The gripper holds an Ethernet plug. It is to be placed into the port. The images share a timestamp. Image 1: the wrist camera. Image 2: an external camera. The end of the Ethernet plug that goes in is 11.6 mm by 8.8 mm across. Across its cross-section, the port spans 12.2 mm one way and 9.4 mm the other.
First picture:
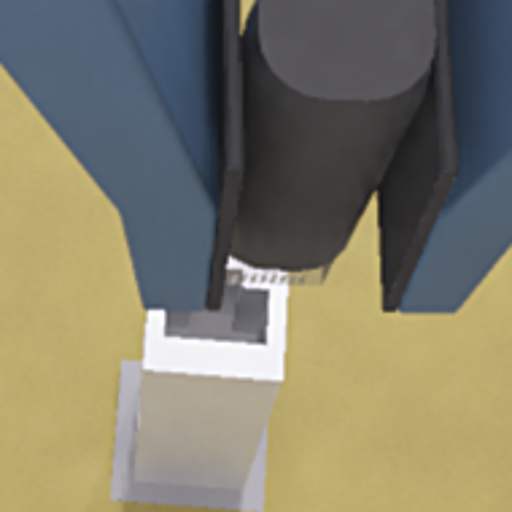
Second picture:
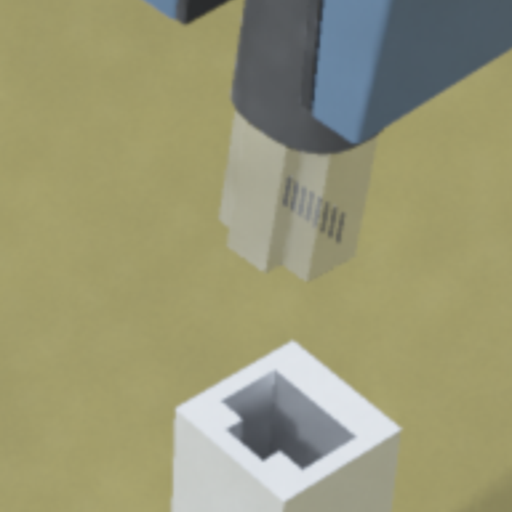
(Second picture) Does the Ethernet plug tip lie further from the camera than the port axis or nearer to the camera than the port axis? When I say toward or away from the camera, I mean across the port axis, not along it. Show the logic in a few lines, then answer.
The second picture: tip at (286,240), port at (288,418)
The first picture: tip at (265,255), port at (217,312)
Let g be the gap along the axis, d the offset away from the second picture's camera, and s the offset to the right in the second picture
s ≈ -1.4 mm
In the second picture it looks 16.9 mm out along the axis: 0.7 g + 0.72 d = 16.9
In the first picture it looks 6.9 mm out along the axis: 0.38 g - 0.55 d - 0.74 s = 6.9
Solving: g = 20.5 mm, d = 3.5 mm
Answer: Further
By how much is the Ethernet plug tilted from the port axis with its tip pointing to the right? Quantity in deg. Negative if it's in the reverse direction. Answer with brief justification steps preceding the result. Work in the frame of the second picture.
Tip at (286,240)
10 mm back along its center line: (301,155)
If it were straight, that would be at (292,159)
The difference has a component of 8.7 px to the right
At about 10.93 px/mm, that's 8.7 / 10.93 = 0.8 mm
Its tail end leans asin(0.8 / 10) = 5° that way, so its tip points to the left
Answer: -5
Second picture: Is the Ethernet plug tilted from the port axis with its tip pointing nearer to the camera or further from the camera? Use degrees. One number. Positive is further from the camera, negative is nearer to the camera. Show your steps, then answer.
Tip at (286,240)
10 mm back along its center line: (301,155)
If it were straight, that would be at (292,159)
The difference has a component of 5.8 px further from the camera
At about 7.01 px/mm, that's 5.8 / 7.01 = 0.8 mm
Its tail end leans asin(0.8 / 10) = 5° that way, so its tip points nearer to the camera
Answer: -5
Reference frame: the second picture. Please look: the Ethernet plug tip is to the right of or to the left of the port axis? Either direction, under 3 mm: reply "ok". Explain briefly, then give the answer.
Tip at (286,240), port at (288,418)
Gap along the axis ≈ 20.5 mm
Pushed straight in, it lands at (275,392)
Its miss has a component of 14.6 px to the left
Scale that way ≈ 10.14 px/mm
Offset = 14.6 / 10.14 = 1.4 mm
Answer: ok
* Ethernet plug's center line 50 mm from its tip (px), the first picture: (337,48)
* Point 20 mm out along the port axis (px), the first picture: (232,241)
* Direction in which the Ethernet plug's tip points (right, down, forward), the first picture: [-0.06, 0.19, 0.98]
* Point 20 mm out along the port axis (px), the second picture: (299,270)
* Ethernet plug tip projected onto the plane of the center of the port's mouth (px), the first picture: (246,326)
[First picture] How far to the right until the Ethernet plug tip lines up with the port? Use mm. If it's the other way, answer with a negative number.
-3.7
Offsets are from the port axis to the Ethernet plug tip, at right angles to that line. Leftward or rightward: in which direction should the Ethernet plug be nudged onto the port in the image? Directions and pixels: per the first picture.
Leftward
